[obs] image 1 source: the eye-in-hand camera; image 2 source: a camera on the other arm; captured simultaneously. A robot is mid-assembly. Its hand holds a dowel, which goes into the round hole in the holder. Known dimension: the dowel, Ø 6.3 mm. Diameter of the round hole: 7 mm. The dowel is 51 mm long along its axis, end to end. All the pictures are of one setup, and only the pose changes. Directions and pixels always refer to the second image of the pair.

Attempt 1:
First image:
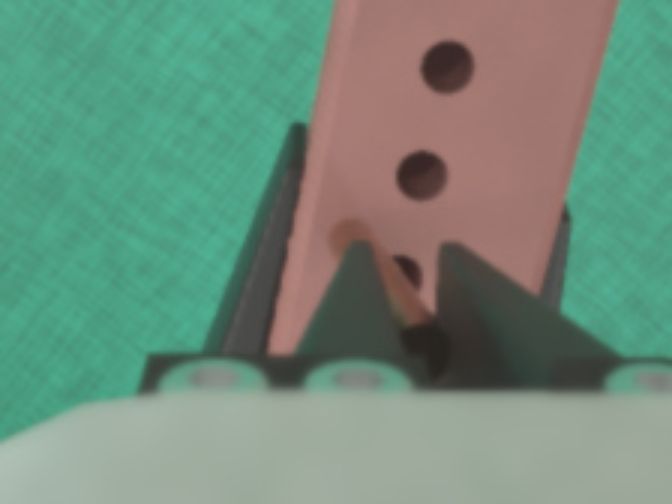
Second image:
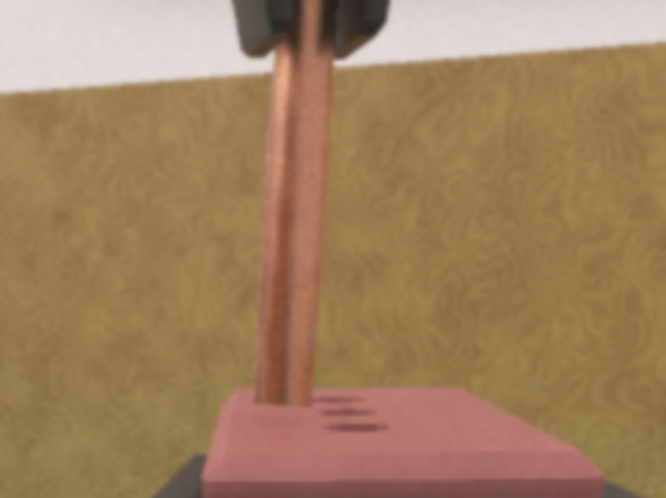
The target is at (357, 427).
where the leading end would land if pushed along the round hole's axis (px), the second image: (282, 423)
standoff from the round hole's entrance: 1.9 mm

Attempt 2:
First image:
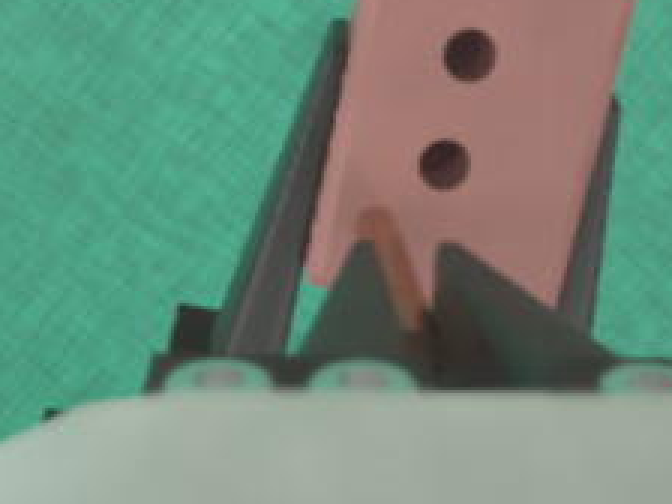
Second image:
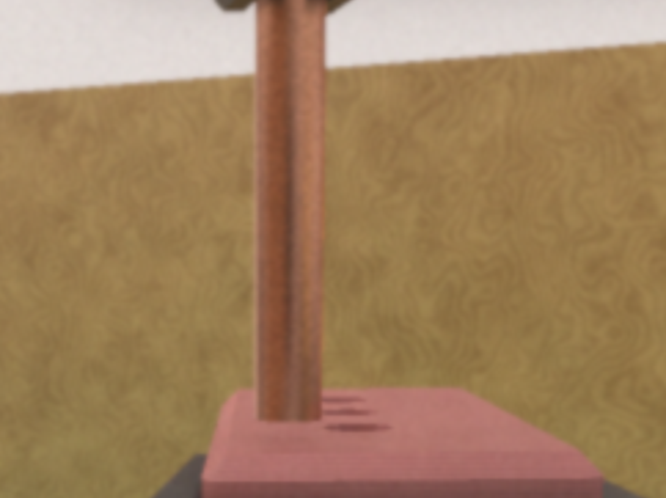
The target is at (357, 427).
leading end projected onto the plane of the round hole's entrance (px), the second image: (288, 440)
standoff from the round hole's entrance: 2.1 mm

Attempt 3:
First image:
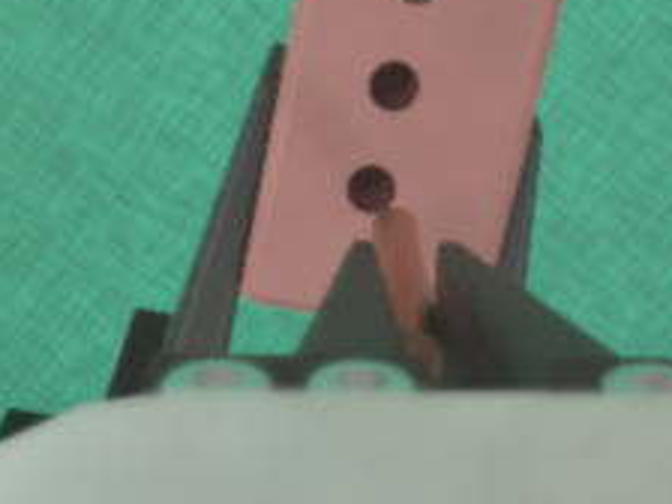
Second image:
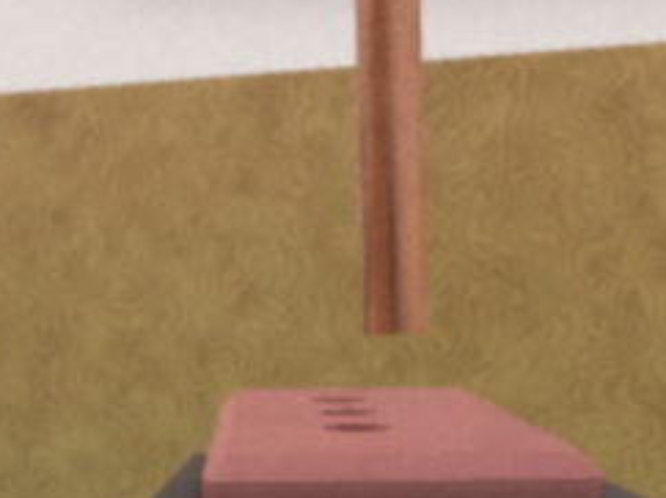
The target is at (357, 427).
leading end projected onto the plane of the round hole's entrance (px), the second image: (393, 430)
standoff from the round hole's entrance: 9.6 mm
